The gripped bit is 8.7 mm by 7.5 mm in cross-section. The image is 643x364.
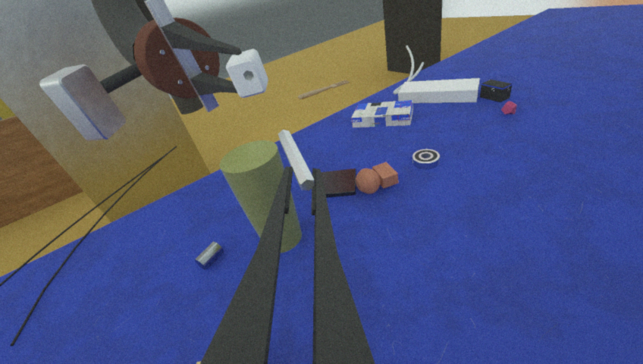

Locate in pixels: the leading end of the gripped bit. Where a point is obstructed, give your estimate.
(284, 135)
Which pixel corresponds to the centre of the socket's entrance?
(248, 75)
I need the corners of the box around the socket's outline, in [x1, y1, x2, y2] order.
[243, 70, 254, 80]
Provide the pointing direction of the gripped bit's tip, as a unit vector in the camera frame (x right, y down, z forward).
[-0.30, -0.55, 0.78]
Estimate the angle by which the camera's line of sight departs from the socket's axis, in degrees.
24°
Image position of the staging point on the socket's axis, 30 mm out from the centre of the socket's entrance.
(242, 91)
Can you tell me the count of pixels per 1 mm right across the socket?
1.3
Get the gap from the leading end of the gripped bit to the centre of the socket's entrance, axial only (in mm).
69.7 mm
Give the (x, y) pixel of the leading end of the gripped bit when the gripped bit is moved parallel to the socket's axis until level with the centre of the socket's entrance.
(288, 91)
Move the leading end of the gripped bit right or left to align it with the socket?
Left
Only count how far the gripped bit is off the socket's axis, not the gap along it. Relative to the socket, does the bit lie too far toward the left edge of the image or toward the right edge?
It lies too far toward the right edge.
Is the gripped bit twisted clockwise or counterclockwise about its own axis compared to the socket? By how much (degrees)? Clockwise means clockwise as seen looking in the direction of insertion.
Clockwise, 6°
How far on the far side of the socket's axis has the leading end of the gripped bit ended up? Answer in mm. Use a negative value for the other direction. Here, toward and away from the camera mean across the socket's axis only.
+2.9
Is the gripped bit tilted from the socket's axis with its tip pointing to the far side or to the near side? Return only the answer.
Far side
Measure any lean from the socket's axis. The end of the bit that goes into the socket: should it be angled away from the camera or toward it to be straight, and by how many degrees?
Toward the camera, 11°
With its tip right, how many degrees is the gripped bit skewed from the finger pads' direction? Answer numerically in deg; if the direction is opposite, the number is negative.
-16
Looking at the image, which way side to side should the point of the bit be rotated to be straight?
Right
